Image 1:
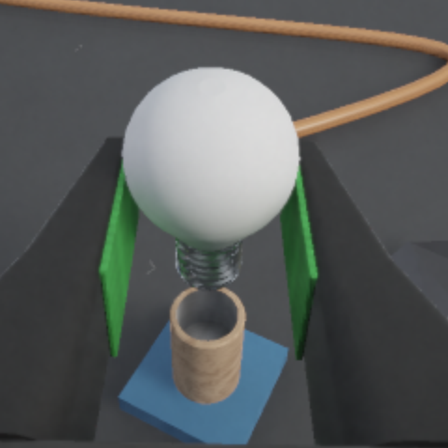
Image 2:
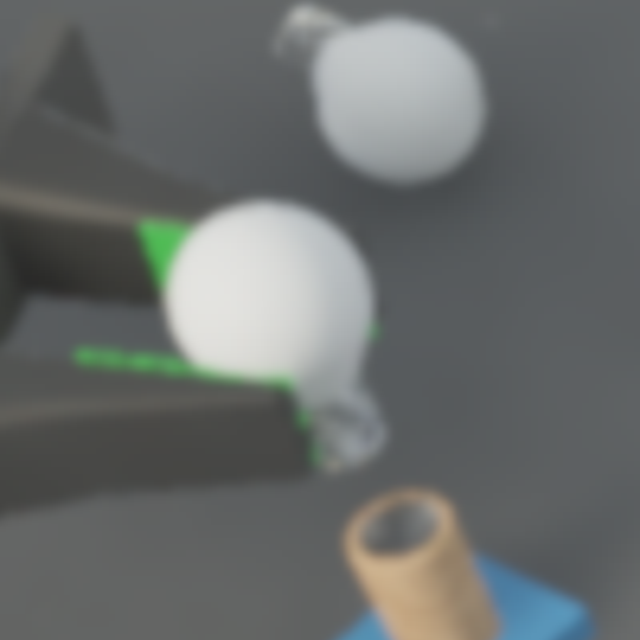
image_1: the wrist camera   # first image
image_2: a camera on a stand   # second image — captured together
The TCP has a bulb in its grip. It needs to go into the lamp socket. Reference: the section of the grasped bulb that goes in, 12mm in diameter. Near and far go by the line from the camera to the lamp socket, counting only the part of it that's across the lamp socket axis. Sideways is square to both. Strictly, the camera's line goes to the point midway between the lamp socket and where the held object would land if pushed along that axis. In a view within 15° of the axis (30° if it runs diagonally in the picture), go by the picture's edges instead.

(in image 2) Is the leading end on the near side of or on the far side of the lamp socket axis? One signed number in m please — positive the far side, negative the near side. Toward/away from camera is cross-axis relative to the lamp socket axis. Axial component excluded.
0.001

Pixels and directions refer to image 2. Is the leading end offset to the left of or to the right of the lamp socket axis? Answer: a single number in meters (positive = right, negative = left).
-0.001

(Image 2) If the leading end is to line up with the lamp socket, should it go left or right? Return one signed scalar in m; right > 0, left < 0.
0.001

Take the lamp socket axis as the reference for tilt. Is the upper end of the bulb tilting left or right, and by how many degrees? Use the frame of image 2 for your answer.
Left, 1.6 degrees

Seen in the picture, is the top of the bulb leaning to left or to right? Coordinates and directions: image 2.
left

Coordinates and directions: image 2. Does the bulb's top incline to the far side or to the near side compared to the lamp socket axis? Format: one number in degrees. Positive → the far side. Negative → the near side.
1.2

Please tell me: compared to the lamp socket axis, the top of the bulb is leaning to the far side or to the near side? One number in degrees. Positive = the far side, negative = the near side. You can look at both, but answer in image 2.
1.2
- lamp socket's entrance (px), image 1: x=207, y=313
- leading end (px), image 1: x=208, y=265
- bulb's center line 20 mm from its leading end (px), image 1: x=210, y=189
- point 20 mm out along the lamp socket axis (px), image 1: x=208, y=251
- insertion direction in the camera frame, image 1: [-0.02, 0.72, 0.70]
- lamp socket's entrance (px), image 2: x=399, y=529
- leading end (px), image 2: x=345, y=442
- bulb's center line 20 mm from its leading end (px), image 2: x=292, y=340
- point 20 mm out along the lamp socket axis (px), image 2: x=353, y=433
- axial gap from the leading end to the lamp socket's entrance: 0.018 m
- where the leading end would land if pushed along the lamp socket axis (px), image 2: x=387, y=529
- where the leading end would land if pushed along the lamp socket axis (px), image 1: x=207, y=321
